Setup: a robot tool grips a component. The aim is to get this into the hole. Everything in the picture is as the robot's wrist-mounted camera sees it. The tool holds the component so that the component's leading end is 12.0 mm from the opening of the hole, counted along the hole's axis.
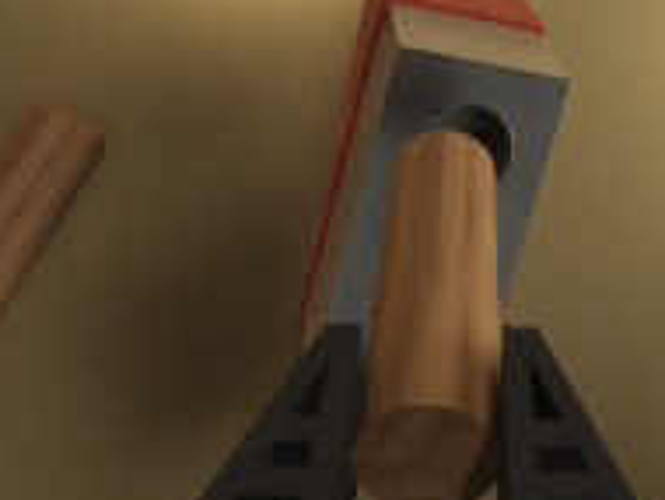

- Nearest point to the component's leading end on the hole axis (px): [478, 191]
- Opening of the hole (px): [465, 151]
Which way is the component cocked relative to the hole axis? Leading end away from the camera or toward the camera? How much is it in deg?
6.5° toward
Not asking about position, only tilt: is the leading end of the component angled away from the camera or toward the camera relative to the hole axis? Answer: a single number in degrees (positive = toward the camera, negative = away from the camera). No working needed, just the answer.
+6.5
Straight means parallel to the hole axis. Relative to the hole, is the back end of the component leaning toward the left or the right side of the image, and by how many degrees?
Toward the left side, 11.9 degrees
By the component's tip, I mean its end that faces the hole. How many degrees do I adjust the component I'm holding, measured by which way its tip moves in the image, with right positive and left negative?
-11.9°
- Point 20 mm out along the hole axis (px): [489, 223]
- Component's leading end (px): [443, 173]
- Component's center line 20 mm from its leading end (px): [436, 283]
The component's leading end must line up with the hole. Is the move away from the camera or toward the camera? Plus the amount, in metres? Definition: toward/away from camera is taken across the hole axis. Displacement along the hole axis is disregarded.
0.004 m away
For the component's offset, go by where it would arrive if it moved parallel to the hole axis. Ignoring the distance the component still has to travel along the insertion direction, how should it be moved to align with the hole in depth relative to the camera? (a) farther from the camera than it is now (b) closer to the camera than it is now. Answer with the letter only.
a
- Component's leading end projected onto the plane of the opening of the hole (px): [432, 134]
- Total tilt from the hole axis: 13.5°
